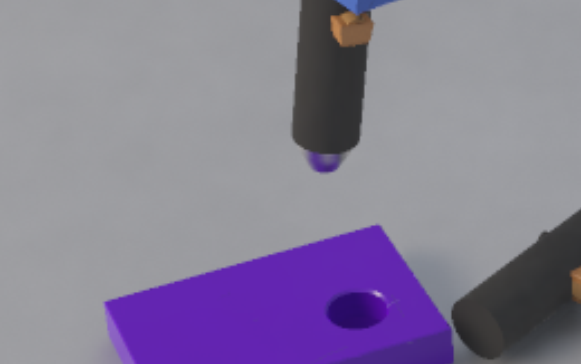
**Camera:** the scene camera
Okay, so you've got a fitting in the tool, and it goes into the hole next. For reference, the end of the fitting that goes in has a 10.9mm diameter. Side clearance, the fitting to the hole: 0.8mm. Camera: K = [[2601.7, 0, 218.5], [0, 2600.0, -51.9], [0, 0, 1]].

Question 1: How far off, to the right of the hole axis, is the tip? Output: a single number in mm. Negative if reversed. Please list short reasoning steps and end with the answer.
Tip at (323, 163), hole at (357, 308)
Gap along the axis ≈ 30.1 mm
Pushed straight in, it lands at (334, 281)
Its miss has a component of 20.8 px left
Scale that way ≈ 4.82 px/mm
Offset = 20.8 / 4.82 = 4.3 mm
=> -4.3
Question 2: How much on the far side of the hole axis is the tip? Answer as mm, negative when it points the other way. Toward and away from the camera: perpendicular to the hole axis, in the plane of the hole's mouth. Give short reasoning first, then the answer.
Tip at (323, 163), hole at (357, 308)
Gap along the axis ≈ 30.1 mm
Pushed straight in, it lands at (334, 281)
Its miss has a component of 28.7 px to the far side
Scale that way ≈ 2.98 px/mm
Offset = 28.7 / 2.98 = 9.6 mm
=> 9.6
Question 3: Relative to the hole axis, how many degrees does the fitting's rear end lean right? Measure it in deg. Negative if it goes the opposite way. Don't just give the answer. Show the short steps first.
Tip at (323, 163)
30 mm back along its center line: (333, 38)
If it were straight, that would be at (312, 39)
The difference has a component of 21.1 px right
At about 5.06 px/mm, that's 21.1 / 5.06 = 4.2 mm
Its rear end leans asin(4.2 / 30) = 8° that way, so its tip points left
=> 8
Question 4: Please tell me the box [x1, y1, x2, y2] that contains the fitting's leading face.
[307, 154, 339, 172]
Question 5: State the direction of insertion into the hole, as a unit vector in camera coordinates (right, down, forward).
[0.09, 0.86, 0.50]
